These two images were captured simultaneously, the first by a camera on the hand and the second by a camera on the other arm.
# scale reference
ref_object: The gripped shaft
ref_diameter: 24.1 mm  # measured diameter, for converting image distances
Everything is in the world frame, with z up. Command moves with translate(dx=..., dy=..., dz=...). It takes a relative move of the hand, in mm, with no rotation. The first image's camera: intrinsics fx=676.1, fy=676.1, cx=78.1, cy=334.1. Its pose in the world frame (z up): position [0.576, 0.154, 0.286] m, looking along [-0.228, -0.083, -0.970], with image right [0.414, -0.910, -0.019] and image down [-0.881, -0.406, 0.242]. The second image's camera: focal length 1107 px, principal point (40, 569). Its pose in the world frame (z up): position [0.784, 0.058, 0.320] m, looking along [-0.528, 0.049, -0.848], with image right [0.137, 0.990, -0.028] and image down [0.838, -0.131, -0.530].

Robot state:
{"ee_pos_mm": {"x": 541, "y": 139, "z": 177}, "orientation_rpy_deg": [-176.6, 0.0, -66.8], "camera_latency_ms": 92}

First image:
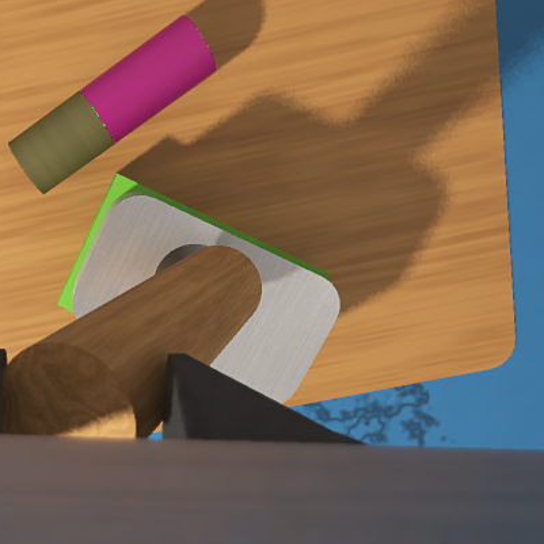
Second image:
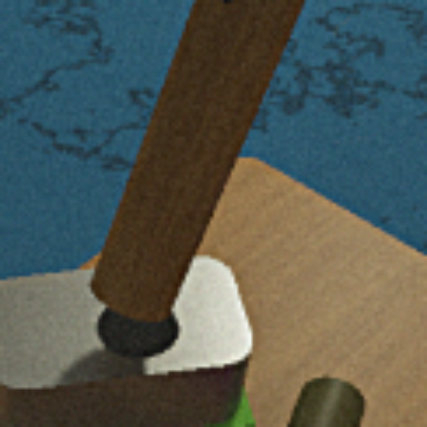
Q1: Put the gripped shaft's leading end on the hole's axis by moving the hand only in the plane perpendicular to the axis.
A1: translate(dx=-3, dy=3, dz=0)
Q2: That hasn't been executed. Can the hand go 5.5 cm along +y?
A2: translate(dx=0, dy=55, dz=0)
